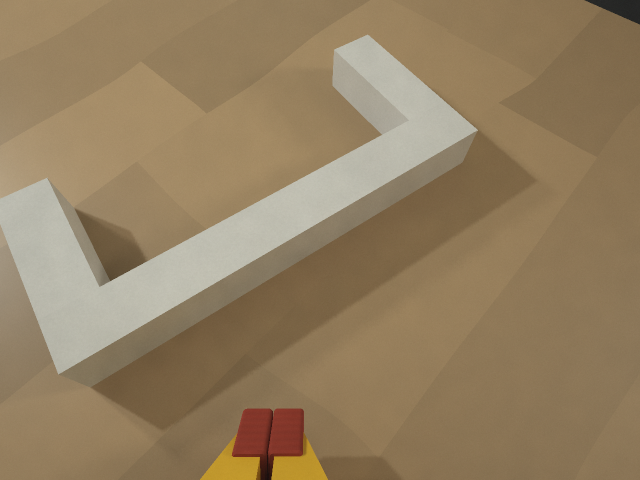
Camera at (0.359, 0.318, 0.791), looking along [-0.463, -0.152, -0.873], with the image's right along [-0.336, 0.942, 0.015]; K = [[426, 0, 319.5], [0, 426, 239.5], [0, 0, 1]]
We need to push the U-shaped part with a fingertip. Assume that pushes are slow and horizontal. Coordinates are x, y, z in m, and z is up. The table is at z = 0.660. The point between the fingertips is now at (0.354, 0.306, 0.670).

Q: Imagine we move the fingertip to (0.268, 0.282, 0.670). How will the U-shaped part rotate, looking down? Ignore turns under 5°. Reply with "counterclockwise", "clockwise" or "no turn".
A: counterclockwise
